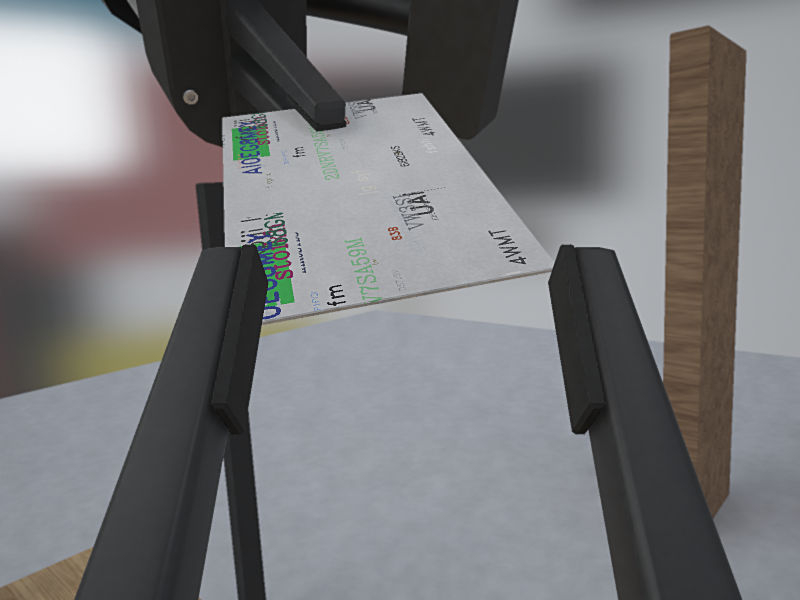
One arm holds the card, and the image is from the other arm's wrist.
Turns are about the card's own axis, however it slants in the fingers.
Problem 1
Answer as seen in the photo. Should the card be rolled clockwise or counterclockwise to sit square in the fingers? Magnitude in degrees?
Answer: clockwise, 6.7 degrees
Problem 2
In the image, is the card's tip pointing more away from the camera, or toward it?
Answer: toward
